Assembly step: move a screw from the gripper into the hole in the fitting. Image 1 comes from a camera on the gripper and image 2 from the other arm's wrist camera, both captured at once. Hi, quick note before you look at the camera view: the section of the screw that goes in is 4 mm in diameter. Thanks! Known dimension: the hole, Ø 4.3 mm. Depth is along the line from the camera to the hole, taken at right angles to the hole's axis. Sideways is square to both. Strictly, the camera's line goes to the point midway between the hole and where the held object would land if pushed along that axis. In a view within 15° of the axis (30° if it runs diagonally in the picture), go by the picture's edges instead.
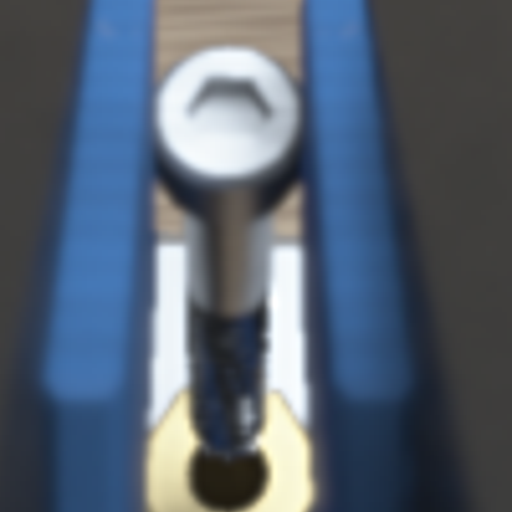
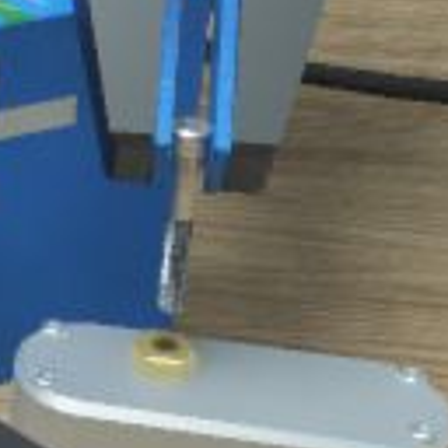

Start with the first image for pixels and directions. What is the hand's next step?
It's lined up and straight, so slide it straight in.
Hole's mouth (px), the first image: (228, 473)
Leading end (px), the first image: (228, 418)
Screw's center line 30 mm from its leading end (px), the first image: (228, 135)
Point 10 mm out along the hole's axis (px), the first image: (228, 396)
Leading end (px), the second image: (169, 307)
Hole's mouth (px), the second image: (165, 344)
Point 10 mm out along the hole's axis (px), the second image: (171, 291)
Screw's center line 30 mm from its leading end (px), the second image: (190, 137)
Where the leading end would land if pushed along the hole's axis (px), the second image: (165, 345)
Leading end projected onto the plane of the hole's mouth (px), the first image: (228, 472)
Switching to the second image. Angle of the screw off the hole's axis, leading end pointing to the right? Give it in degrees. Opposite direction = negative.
0
